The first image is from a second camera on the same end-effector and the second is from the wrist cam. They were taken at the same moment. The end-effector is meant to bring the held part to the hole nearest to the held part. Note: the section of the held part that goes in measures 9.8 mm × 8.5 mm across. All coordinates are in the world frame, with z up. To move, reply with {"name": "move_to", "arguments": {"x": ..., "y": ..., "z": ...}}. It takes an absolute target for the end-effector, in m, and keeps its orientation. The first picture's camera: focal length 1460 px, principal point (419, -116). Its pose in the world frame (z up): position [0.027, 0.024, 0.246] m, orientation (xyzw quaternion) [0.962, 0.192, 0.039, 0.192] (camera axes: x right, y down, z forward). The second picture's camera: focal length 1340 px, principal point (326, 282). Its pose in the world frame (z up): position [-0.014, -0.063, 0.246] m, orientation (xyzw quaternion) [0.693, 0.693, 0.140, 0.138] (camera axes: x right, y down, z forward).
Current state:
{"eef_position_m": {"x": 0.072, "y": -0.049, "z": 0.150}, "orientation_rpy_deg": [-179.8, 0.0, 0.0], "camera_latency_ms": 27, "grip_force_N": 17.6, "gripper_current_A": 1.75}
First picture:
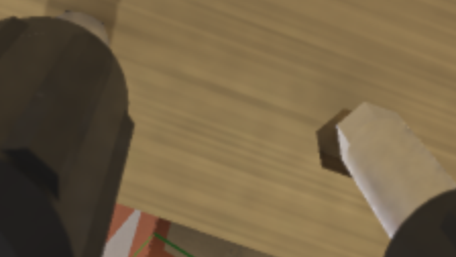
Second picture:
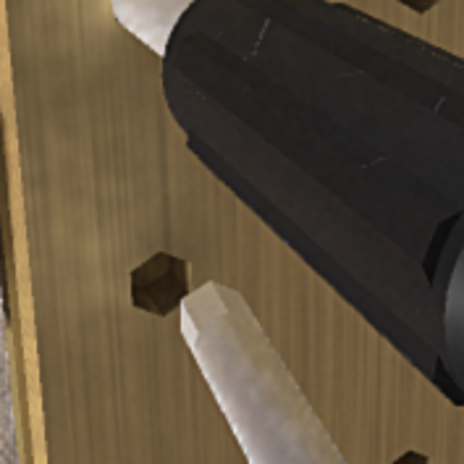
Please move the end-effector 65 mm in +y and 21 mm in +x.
{"name": "move_to", "arguments": {"x": 0.093, "y": 0.016, "z": 0.150}}

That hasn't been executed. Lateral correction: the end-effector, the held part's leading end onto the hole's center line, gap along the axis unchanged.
{"name": "move_to", "arguments": {"x": 0.072, "y": -0.053, "z": 0.151}}
